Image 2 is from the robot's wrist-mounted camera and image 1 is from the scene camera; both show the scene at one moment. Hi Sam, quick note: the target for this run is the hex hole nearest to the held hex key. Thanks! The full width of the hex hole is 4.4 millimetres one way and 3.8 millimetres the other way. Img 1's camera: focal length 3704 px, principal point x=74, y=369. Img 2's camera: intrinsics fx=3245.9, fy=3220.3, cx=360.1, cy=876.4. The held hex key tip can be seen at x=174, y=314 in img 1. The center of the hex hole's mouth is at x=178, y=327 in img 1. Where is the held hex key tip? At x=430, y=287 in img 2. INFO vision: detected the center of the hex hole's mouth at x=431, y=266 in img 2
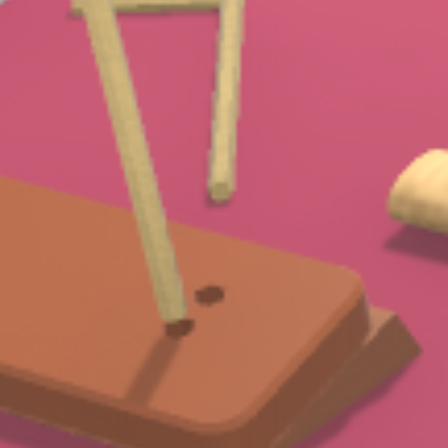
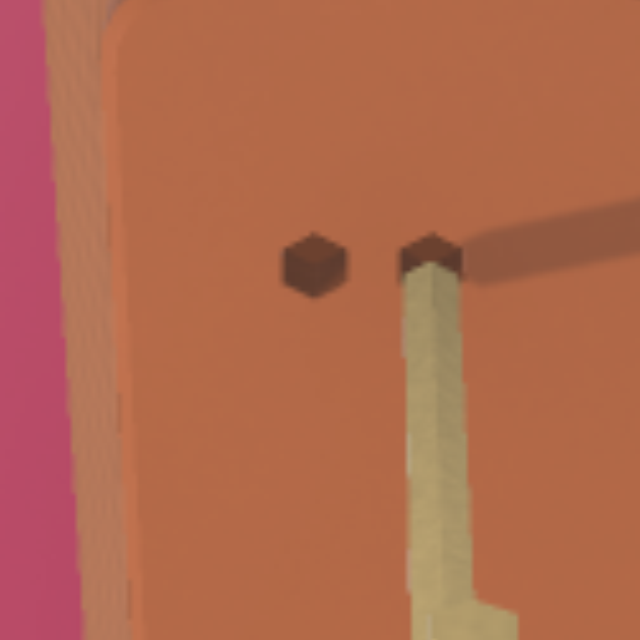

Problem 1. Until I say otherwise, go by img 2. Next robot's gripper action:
It's lined up and straight, so slide it straight in.
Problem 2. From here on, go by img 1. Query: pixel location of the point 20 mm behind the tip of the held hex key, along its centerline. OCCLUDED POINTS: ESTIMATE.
x=142, y=185
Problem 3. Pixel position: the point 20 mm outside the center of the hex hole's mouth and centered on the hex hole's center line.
x=146, y=199
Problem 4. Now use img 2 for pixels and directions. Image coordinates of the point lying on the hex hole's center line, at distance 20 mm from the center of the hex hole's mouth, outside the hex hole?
x=438, y=445
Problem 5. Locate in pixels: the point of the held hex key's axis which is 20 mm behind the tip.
x=437, y=469
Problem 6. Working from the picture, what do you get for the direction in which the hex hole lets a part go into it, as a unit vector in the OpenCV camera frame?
[0.00, -0.63, 0.78]
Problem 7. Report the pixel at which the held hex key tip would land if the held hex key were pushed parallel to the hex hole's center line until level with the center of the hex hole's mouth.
x=430, y=270
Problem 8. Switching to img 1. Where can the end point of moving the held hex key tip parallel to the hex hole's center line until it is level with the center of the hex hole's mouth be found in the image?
x=177, y=327
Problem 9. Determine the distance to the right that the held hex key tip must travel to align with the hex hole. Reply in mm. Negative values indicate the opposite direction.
0
